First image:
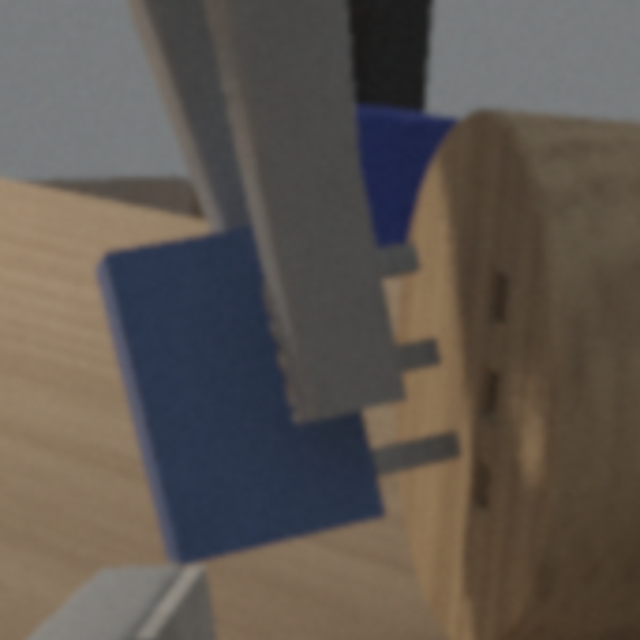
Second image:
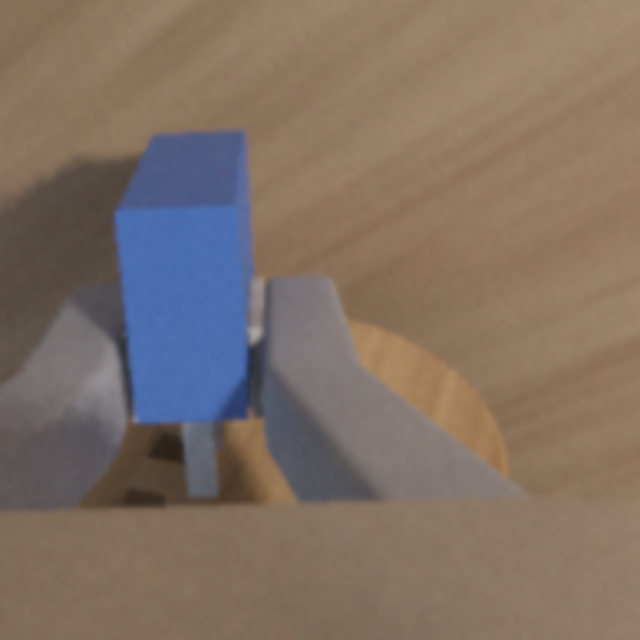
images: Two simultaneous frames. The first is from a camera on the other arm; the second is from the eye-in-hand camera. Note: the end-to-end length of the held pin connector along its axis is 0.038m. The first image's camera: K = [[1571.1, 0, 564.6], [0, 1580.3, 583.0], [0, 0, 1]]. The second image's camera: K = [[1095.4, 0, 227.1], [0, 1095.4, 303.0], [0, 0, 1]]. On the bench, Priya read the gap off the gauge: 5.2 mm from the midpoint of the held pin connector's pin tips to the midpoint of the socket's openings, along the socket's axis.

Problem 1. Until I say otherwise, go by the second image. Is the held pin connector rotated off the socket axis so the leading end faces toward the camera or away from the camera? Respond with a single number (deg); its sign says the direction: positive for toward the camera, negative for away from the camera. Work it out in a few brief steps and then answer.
If it were straight, the held pin connector would be seen about 49° from end-on
It's seen about 62° from end-on
Its tail end leans 62 - 49 = 13° away from the camera, so its leading end points toward the camera
So: 13

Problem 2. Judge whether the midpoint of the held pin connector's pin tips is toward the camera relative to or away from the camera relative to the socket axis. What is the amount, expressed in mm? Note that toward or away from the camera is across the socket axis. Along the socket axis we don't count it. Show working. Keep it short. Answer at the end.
The second image: leading end at (209,441), socket at (172,443)
The first image: leading end at (435,351), socket at (488,394)
Let g be the gap along the axis, d the offset away from the second image's camera, and s the offset to the right in the second image
s ≈ 5.2 mm
In the second image it looks -0.4 mm out along the axis: 0.75 g + 0.66 d - 0.01 s = -0.4
In the first image it looks -5.3 mm across the axis (down is positive): 0.98 d + 0.19 s = -5.3
Solving: g = 5.2 mm, d = -6.4 mm
So: toward, 6.4 mm

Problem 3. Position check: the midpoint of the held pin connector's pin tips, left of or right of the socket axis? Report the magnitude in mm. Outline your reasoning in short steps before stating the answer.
Leading end at (209,441), socket at (172,443)
Gap along the axis ≈ 5.2 mm
Pushed straight in, it lands at (212,470)
Its miss has a component of 36.9 px right
Scale that way ≈ 7.16 px/mm
Offset = 36.9 / 7.16 = 5.2 mm
So: right, 5.2 mm

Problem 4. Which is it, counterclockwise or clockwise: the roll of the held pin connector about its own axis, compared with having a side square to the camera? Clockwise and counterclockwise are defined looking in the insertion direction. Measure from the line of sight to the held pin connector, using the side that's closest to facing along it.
clockwise

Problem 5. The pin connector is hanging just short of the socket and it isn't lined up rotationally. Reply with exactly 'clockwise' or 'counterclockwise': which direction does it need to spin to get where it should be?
clockwise

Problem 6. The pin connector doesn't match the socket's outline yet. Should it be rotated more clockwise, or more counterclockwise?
It should be rotated more clockwise.

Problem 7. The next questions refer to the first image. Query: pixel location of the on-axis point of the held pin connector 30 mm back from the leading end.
(204,399)

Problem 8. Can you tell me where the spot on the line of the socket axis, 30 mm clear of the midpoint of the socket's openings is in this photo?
(249,389)

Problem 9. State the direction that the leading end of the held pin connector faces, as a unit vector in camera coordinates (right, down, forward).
[0.91, -0.24, 0.34]

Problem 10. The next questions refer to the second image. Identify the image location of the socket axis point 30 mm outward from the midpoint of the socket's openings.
(149,265)

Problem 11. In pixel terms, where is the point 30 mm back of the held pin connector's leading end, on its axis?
(193,229)

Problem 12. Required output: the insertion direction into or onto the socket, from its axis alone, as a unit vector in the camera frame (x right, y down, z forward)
[0.07, 0.82, 0.56]

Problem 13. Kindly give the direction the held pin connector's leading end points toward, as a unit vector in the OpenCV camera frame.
[0.06, 0.93, 0.36]

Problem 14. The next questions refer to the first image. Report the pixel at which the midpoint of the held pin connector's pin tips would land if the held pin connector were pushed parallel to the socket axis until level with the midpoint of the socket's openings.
(473,352)

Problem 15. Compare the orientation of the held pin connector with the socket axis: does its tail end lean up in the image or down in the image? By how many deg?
down, 13 degrees

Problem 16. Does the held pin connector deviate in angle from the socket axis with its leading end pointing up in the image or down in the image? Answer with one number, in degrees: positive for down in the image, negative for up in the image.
-13
